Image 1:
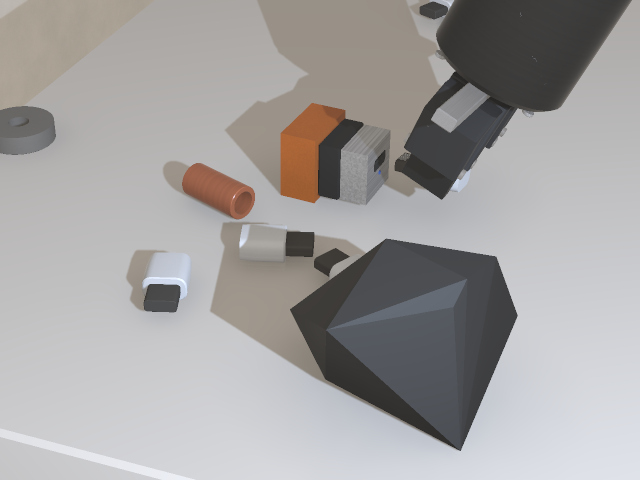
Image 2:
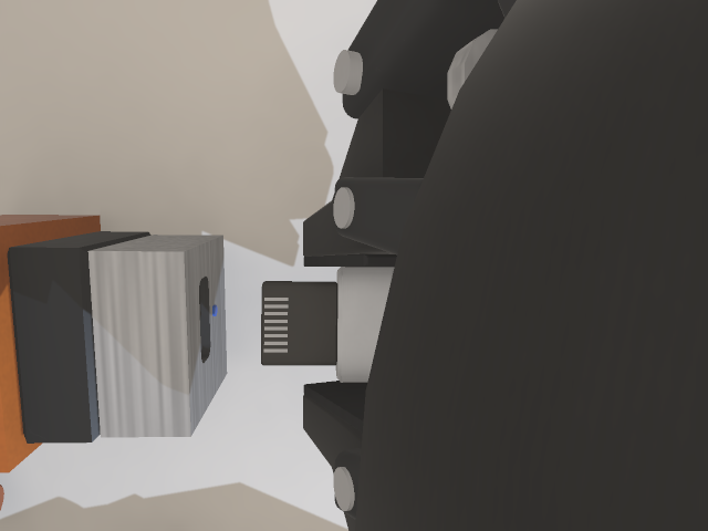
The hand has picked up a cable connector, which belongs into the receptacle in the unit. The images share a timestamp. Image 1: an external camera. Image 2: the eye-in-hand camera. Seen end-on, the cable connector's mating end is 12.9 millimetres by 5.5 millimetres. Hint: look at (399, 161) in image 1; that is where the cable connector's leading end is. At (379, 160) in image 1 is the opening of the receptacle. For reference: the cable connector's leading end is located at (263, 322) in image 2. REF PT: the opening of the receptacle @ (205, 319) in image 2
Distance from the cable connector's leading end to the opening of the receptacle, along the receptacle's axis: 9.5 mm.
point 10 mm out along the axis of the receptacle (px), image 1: (400, 165)
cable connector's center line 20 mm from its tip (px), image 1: (442, 172)
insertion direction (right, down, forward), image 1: [-0.91, -0.23, 0.34]
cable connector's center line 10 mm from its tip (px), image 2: (327, 322)
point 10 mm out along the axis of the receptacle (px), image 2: (268, 319)
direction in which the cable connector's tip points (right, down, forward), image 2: [-1.00, -0.01, -0.07]
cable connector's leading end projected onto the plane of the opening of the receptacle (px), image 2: (201, 322)
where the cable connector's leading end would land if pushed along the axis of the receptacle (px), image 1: (379, 156)
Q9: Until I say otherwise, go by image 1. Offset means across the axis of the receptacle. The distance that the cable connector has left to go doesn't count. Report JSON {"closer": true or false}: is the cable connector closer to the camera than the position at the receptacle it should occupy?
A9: {"closer": true}
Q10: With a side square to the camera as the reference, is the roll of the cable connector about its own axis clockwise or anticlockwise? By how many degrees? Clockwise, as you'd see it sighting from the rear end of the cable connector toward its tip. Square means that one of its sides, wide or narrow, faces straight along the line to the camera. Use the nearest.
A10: 22.3° anticlockwise
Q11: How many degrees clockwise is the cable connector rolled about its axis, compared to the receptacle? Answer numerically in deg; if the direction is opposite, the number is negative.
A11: 8.5
